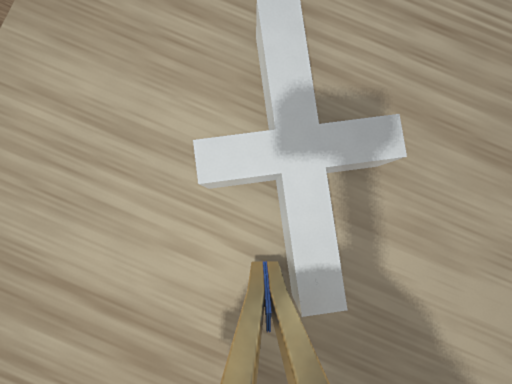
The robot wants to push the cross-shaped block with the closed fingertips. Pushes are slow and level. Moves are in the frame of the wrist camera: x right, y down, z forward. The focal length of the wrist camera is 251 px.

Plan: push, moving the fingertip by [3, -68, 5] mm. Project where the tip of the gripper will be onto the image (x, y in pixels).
[270, 147]

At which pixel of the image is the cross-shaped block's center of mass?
[295, 154]

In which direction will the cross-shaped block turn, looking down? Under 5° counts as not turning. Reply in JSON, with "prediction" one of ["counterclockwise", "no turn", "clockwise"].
{"prediction": "clockwise"}
